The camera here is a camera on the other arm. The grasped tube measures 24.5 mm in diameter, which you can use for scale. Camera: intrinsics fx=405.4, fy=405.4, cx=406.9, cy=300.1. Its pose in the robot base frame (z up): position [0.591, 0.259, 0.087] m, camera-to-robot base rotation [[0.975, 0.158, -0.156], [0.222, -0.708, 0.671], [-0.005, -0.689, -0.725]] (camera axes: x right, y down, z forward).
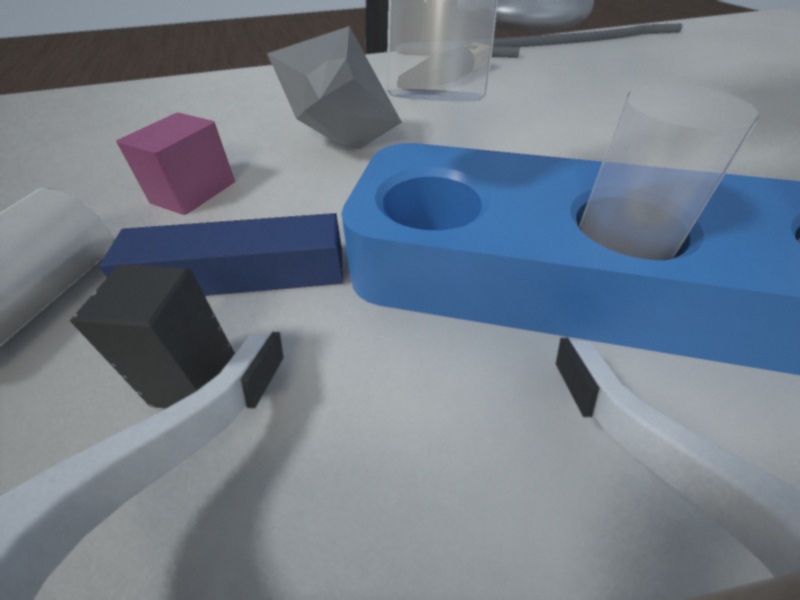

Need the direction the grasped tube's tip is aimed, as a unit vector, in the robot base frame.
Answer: [0.03, -0.39, -0.92]
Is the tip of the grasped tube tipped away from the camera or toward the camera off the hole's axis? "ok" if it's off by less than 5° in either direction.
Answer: toward
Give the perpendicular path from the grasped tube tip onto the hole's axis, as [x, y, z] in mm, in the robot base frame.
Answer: [1.1, -5.9, 0.0]
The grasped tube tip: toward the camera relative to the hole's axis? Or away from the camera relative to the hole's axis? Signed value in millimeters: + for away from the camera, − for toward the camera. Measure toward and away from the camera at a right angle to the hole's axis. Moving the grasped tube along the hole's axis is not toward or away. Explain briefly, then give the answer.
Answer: Tip at (436, 98), hole at (432, 195)
Gap along the axis ≈ 23.7 mm
Pushed straight in, it lands at (432, 184)
Its miss has a component of 11.4 px away from the camera
Scale that way ≈ 1.89 px/mm
Offset = 11.4 / 1.89 = 6.0 mm
So: 6.0
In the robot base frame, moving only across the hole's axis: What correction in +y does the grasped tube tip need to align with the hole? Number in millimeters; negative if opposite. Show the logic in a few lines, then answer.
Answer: Move right ≈ 0.2 mm, along [0.99, 0.16, 0.00]
Move away from the camera ≈ -6.0 mm, along [-0.16, 0.99, 0.00]
y: 0.2 × 0.16 + -6.0 × 0.99 = -5.9 mm
So: -5.9
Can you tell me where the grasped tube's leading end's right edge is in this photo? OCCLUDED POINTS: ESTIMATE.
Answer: (480, 100)
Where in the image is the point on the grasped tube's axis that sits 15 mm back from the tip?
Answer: (441, 26)
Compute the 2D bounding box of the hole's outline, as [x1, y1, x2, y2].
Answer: [382, 170, 482, 225]
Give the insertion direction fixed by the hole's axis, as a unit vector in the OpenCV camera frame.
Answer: [0.00, 0.69, 0.73]
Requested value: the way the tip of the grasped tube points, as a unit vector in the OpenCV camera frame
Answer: [-0.05, 0.92, 0.40]
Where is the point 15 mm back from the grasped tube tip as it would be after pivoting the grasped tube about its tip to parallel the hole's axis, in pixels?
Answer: (439, 26)
